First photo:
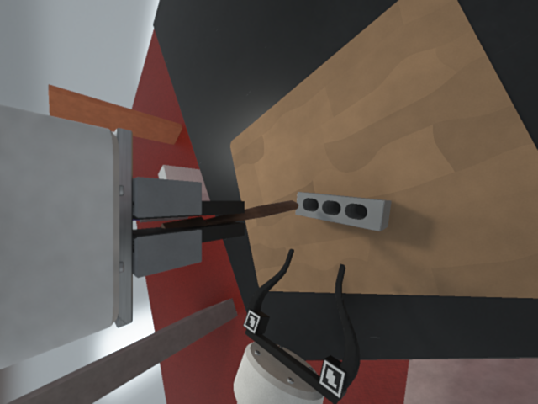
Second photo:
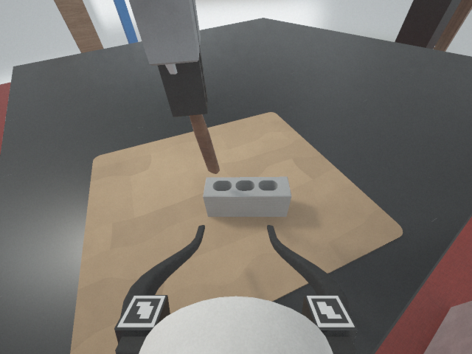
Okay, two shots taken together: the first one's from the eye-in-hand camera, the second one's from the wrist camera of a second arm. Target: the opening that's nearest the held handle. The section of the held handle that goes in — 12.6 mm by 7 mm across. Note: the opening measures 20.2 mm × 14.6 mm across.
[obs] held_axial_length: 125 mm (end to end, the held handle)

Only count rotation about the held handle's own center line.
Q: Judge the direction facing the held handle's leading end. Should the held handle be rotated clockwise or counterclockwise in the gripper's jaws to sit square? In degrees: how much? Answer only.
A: Clockwise, 28°

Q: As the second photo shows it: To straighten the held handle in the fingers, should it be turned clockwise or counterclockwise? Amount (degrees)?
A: Counterclockwise, 28°

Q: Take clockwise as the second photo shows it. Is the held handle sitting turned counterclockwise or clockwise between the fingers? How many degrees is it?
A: Clockwise, 28°

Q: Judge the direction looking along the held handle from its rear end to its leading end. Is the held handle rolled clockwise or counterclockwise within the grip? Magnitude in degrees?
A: Clockwise, 28°
